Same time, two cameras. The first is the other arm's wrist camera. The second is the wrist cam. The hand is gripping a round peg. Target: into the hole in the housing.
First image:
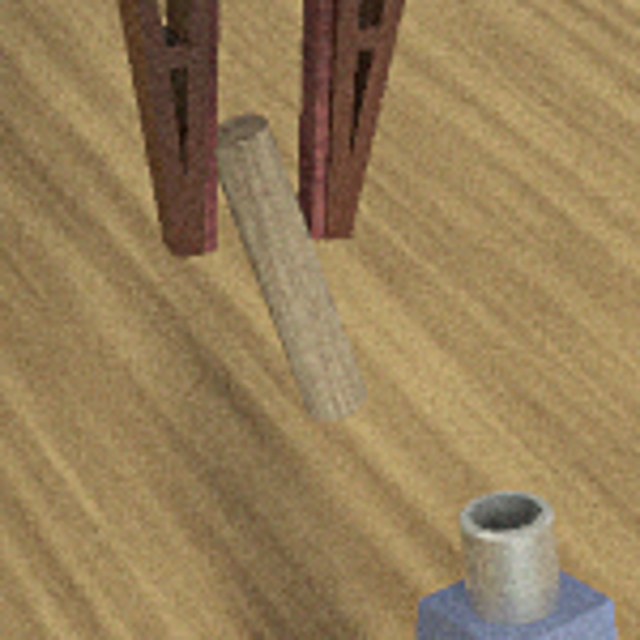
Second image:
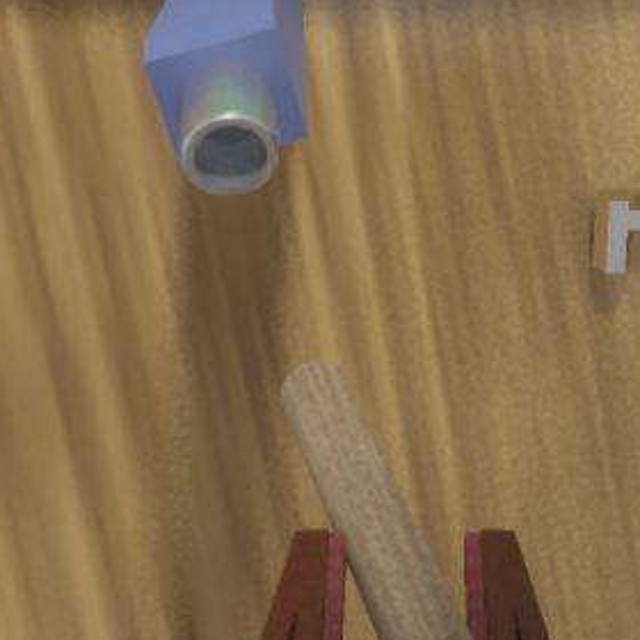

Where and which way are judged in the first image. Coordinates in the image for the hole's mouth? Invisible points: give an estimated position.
(505, 512)

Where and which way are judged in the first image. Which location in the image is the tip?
(337, 403)

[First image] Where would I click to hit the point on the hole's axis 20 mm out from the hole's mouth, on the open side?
(488, 363)

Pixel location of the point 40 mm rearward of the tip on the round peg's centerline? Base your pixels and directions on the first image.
(241, 147)

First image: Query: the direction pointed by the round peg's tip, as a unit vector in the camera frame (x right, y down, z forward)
[0.34, 0.79, 0.51]

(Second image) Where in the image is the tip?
(310, 387)

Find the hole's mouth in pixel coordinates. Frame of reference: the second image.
(230, 157)

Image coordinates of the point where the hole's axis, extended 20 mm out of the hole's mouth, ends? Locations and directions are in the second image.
(236, 268)

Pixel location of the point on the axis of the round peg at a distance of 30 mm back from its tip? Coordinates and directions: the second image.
(395, 573)

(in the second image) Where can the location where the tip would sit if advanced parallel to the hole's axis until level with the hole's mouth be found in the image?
(308, 365)

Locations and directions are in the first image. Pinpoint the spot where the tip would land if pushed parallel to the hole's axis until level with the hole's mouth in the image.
(341, 428)

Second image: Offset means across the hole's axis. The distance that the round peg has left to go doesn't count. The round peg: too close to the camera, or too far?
Too far

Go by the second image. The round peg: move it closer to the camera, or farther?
Closer

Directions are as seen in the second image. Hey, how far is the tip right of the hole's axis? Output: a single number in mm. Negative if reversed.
7.1

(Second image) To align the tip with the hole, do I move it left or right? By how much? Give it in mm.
left, 7.1 mm

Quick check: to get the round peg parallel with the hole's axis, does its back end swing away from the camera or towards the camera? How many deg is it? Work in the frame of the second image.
away, 3.2°

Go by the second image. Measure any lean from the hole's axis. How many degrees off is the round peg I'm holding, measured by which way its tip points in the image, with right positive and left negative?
-12.2°

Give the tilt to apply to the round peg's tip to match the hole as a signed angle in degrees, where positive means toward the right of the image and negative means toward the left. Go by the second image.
+12.2°

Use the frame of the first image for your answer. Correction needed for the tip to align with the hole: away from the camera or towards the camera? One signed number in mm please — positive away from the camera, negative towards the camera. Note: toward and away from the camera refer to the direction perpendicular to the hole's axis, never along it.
-27.4
